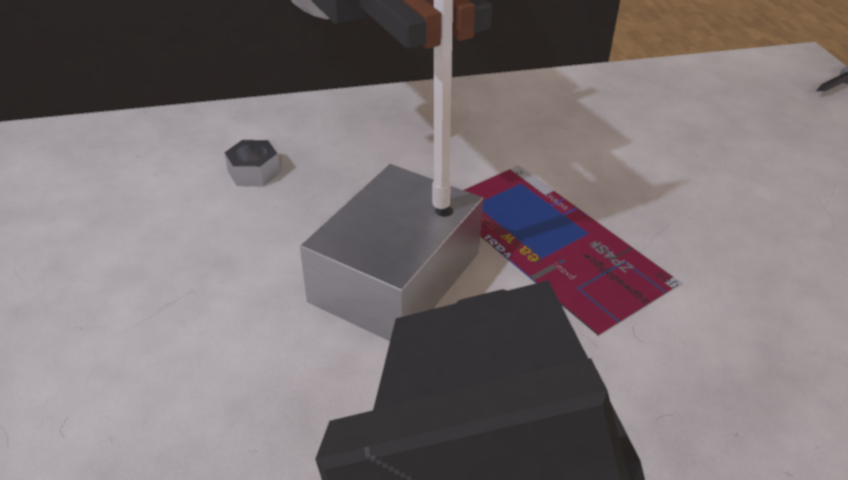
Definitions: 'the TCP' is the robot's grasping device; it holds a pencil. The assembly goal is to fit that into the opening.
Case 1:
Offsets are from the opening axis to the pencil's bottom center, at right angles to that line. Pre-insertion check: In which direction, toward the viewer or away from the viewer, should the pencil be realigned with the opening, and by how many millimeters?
Toward the viewer, 2.4 mm
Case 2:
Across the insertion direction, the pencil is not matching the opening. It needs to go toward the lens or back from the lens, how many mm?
Toward the lens, 2.4 mm.
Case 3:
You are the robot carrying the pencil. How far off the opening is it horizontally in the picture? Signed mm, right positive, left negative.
-1.5 mm
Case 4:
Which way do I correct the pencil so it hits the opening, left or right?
right
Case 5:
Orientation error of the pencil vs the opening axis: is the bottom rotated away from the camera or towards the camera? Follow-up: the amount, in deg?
Away, 0.6 degrees
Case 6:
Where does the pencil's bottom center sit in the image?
[441, 204]
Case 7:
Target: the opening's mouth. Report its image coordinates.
[444, 211]
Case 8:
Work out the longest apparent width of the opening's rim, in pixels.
18 px
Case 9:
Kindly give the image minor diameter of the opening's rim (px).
12 px
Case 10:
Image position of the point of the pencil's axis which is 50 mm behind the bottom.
[442, 111]
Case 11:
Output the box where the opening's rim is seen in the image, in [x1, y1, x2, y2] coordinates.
[435, 205, 453, 216]
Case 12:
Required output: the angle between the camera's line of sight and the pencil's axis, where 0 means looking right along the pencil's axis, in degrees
50.8 degrees
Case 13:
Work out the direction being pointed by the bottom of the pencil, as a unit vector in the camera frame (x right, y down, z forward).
[0.01, 0.74, 0.67]
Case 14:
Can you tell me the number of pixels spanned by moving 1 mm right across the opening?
2.2
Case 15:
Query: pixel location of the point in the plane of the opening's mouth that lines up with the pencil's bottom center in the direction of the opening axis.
[441, 207]
